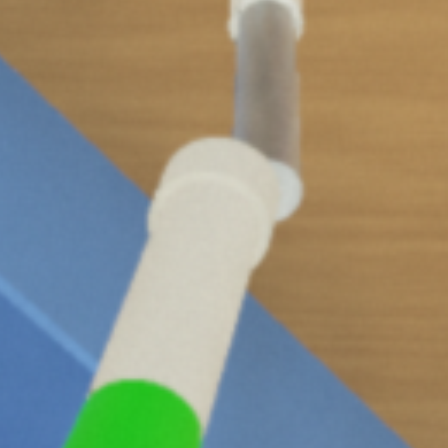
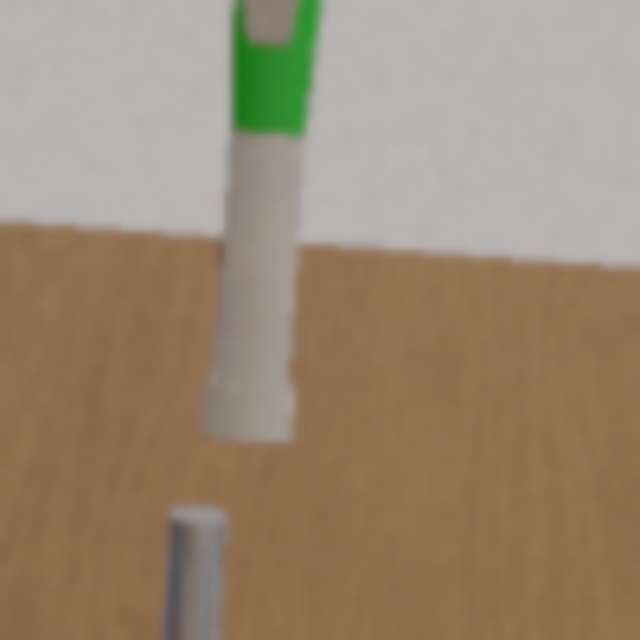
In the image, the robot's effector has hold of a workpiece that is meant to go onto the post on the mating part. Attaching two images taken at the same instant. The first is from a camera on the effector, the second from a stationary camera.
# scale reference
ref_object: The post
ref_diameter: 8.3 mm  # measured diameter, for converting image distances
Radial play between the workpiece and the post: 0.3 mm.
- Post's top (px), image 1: (266, 192)
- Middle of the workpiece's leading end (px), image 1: (221, 191)
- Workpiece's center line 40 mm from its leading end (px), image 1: (150, 401)
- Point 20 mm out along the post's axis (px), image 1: (266, 283)
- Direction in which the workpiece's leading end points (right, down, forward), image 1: [0.23, -0.64, 0.73]
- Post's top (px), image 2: (199, 514)
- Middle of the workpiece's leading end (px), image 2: (245, 438)
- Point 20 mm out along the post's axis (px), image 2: (207, 380)
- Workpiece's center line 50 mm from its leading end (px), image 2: (270, 94)
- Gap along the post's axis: 10.5 mm
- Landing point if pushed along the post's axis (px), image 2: (240, 508)
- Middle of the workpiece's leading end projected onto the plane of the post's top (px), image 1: (222, 146)
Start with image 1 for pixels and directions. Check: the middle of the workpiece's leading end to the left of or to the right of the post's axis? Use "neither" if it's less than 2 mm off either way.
Left
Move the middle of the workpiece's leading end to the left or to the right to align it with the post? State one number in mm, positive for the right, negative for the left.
5.2
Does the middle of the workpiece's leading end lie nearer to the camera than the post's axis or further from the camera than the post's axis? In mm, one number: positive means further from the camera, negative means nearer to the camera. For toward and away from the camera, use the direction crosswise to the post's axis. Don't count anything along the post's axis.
-5.9
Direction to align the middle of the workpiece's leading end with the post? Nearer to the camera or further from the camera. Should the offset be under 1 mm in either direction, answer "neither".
Further
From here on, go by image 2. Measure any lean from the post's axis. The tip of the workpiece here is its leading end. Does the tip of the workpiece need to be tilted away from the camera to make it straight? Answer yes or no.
yes
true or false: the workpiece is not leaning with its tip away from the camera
true
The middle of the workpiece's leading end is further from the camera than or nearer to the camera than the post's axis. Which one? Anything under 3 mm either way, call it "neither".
Further
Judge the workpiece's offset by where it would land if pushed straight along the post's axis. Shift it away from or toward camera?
Toward
